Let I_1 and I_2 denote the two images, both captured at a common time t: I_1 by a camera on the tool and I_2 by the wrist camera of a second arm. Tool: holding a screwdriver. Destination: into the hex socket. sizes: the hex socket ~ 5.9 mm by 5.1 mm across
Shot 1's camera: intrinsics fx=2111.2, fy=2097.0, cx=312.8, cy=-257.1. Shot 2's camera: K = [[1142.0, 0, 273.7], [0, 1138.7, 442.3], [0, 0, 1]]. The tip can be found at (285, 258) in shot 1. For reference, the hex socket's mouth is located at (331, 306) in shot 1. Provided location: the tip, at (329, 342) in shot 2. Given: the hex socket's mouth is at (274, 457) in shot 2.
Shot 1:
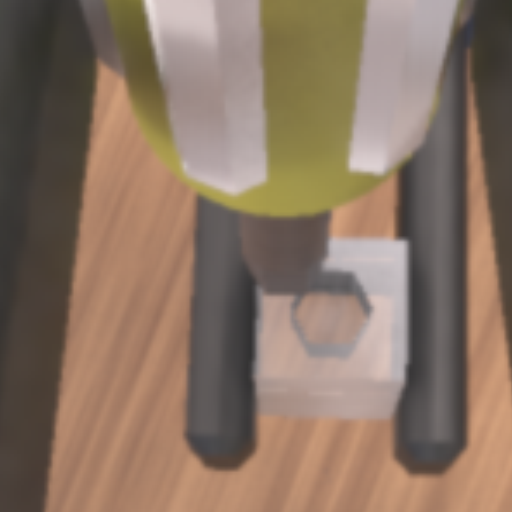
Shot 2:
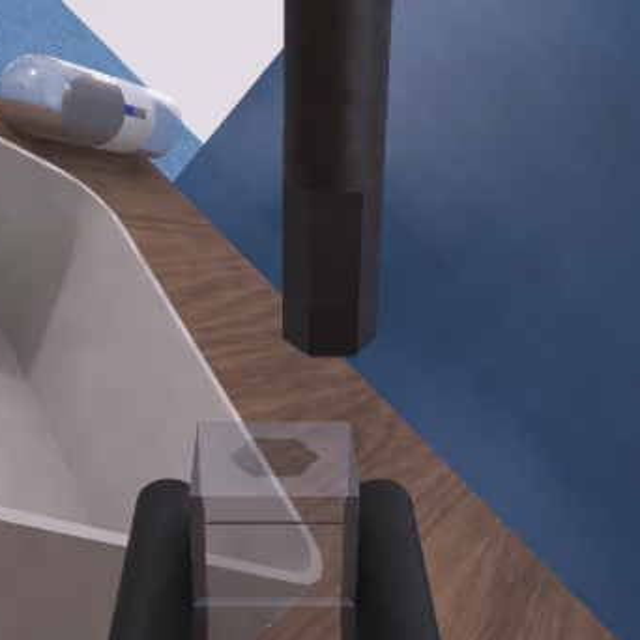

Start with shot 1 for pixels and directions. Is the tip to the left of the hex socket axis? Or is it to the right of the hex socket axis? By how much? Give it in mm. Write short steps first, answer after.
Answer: Tip at (285, 258), hex socket at (331, 306)
Gap along the axis ≈ 8.8 mm
Pushed straight in, it lands at (285, 282)
Its miss has a component of 46.0 px to the left
Scale that way ≈ 14.21 px/mm
Offset = 46.0 / 14.21 = 3.2 mm
=> 3.2 mm left

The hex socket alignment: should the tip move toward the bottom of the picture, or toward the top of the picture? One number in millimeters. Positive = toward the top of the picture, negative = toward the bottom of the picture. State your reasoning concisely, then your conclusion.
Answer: Tip at (285, 258), hex socket at (331, 306)
Gap along the axis ≈ 8.8 mm
Pushed straight in, it lands at (285, 282)
Its miss has a component of 24.4 px toward the top of the picture
Scale that way ≈ 14.39 px/mm
Offset = 24.4 / 14.39 = 1.7 mm
=> -1.7

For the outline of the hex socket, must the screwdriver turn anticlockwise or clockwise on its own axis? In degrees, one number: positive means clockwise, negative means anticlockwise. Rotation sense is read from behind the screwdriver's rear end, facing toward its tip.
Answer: 2
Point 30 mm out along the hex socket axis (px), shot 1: (341, 219)
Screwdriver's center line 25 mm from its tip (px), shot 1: (285, 174)
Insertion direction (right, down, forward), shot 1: [-0.01, 0.41, 0.91]
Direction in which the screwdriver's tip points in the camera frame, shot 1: [-0.01, 0.41, 0.91]
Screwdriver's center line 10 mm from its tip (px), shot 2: (333, 178)
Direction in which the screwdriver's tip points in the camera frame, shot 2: [0.00, 0.87, 0.49]
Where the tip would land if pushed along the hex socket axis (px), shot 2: (325, 469)
